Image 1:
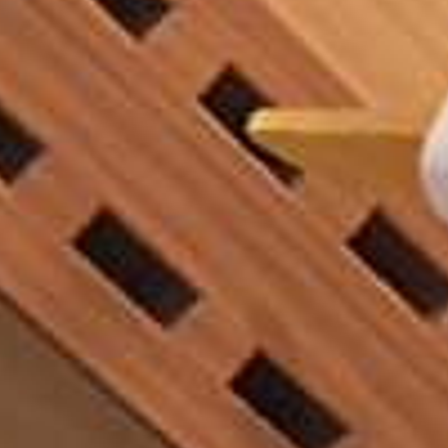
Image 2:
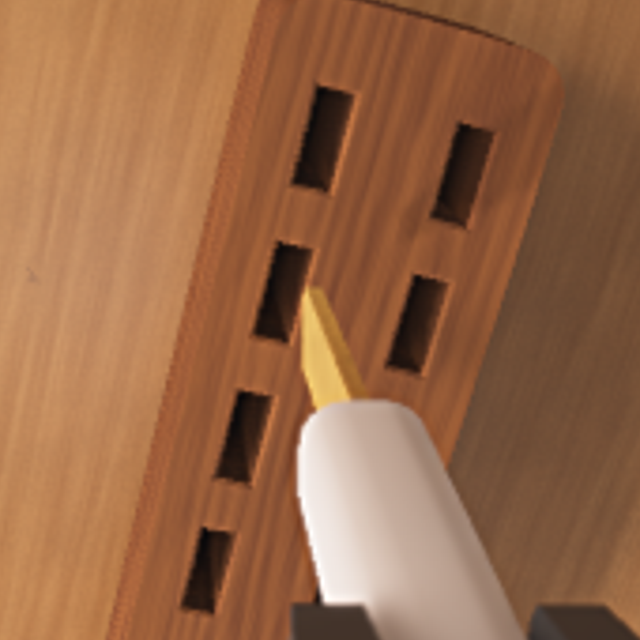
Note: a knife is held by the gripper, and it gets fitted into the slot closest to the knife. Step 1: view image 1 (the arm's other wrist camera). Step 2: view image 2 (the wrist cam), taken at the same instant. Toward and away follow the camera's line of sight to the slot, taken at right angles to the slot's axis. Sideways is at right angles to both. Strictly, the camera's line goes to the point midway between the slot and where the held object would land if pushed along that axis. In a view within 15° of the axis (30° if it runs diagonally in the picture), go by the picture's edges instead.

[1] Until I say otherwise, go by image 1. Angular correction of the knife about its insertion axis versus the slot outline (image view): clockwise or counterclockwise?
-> clockwise

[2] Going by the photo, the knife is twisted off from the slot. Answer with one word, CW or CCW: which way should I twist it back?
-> CW

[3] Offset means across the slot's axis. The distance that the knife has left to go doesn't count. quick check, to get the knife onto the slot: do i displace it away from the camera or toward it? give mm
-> away from the camera, 1.6 mm

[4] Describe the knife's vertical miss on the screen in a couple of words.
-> Too far down

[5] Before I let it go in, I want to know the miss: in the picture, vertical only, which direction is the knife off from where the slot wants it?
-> Down
